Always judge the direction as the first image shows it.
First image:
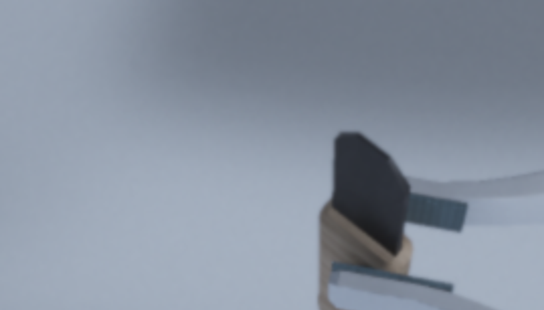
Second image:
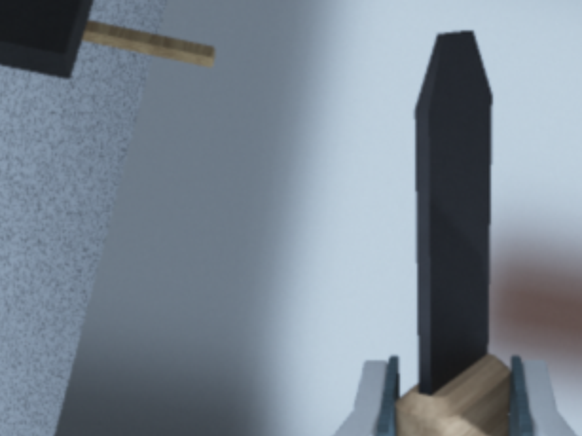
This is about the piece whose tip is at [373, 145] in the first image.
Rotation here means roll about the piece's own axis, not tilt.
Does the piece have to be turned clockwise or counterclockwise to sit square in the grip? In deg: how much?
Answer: Counterclockwise, 27.6°
